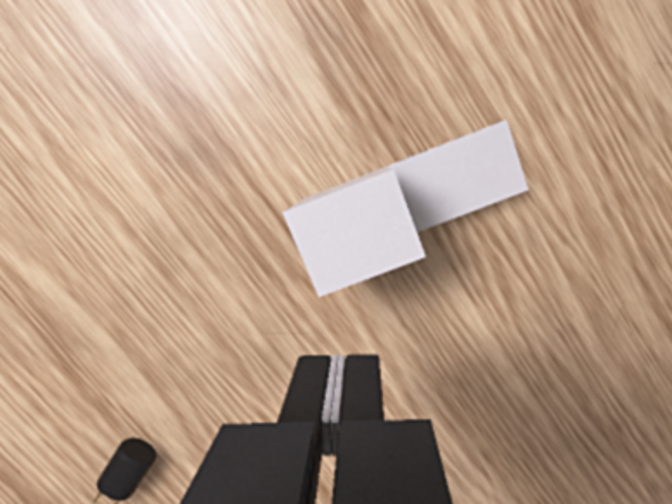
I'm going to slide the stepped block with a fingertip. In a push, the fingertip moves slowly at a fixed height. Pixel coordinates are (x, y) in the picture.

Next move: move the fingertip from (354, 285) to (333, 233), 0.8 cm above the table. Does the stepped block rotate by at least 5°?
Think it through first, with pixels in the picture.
In the picture, it goes mostly up.
The center of mass is at (376, 214). Projected to the push's height, it's at (375, 209).
The push's line passes left of the center of mass.
Pushing up, left of the center of mass, turns it clockwise.
Answer: Yes.
